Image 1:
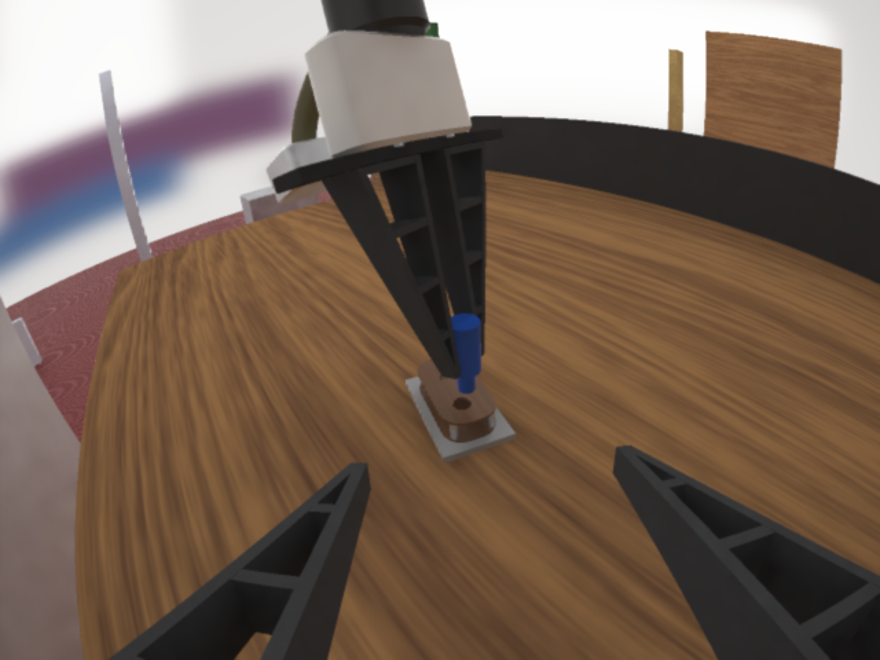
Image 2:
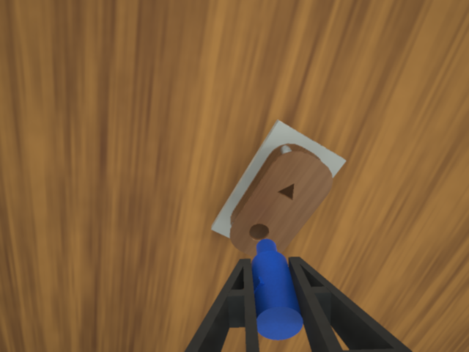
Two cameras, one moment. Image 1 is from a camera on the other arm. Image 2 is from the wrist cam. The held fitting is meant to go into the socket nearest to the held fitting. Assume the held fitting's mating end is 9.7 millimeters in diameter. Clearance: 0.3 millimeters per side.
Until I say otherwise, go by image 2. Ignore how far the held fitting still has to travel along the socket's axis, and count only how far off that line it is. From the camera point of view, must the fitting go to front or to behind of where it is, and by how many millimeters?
To front, 2.0 mm

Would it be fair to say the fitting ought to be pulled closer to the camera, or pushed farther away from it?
pulled
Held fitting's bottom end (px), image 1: (466, 388)
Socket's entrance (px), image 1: (462, 403)
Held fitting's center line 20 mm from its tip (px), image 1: (465, 358)
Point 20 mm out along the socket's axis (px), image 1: (460, 374)
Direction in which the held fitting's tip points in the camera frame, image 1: [0.07, 0.85, 0.52]
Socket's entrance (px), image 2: (259, 232)
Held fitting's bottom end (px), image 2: (266, 246)
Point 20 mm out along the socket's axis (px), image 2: (262, 258)
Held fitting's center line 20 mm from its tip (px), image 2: (271, 277)
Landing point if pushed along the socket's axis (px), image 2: (264, 235)
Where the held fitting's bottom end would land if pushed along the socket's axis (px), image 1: (467, 401)

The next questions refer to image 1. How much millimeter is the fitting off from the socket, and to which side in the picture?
2.9 mm to the right

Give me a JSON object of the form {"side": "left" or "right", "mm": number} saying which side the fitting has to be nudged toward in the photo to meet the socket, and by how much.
{"side": "left", "mm": 2.9}
